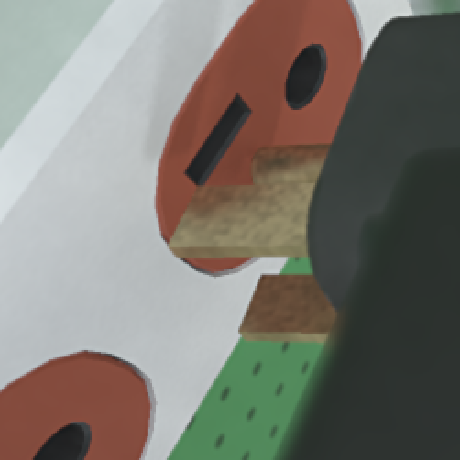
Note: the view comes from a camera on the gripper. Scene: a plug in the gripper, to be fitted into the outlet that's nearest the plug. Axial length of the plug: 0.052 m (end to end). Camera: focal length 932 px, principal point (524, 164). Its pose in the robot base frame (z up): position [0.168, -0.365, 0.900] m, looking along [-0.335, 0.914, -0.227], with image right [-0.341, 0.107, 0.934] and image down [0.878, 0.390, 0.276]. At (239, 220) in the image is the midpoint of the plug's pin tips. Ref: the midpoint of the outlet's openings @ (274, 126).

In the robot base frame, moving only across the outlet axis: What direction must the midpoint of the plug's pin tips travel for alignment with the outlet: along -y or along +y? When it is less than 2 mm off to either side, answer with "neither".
neither

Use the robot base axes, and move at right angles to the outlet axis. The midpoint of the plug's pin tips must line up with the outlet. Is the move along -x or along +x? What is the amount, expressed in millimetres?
-x, 9.6 mm

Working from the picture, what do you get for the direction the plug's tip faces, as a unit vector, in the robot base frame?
[0.27, 0.16, -0.95]

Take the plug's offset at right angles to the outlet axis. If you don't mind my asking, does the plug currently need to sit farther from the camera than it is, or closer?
farther

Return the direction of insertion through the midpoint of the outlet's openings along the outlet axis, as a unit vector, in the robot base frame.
[-0.10, 0.00, -0.99]

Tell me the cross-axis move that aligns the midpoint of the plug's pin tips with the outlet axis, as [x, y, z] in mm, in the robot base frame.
[-9.6, 1.1, 1.0]

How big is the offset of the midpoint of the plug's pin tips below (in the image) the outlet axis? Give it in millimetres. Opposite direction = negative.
+9.3

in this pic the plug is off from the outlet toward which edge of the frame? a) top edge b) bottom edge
b

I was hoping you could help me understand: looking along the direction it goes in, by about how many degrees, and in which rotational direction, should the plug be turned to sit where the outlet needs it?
15° counterclockwise

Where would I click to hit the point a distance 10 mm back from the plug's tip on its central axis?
(339, 218)

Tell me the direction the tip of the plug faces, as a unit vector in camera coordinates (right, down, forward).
[-0.96, 0.03, 0.27]

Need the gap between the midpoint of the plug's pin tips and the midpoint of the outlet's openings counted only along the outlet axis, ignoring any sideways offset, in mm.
2.7 mm

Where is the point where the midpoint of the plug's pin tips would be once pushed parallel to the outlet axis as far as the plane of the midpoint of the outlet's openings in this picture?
(215, 208)

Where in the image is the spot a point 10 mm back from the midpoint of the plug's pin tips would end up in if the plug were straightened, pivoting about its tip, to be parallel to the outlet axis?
(331, 263)

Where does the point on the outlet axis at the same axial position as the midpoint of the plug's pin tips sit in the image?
(298, 136)
